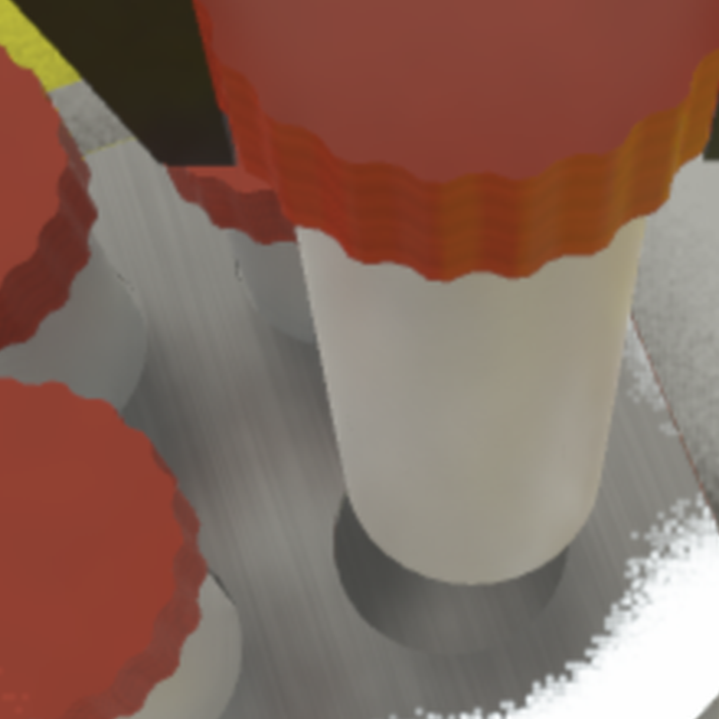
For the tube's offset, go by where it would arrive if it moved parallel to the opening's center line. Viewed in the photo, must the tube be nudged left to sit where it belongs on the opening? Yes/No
Yes
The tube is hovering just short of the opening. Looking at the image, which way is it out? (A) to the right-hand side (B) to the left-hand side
A
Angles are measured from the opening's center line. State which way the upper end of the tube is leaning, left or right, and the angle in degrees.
Right, 3 degrees
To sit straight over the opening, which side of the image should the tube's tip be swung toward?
Right
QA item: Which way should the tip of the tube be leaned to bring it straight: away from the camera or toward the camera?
The tip should be leaned 4° away from the camera.
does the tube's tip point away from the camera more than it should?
no
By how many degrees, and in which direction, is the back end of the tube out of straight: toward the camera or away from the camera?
4°, away from the camera
